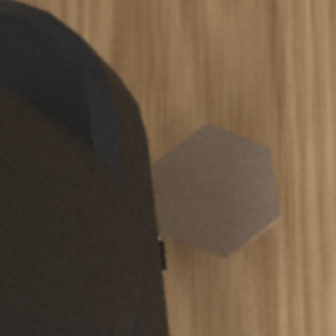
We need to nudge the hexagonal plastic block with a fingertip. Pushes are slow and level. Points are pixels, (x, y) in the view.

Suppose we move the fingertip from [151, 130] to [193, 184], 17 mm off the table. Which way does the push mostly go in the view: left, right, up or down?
down

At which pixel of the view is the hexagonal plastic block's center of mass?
[222, 195]

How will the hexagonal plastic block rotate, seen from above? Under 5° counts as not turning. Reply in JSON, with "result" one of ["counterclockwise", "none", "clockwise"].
{"result": "counterclockwise"}
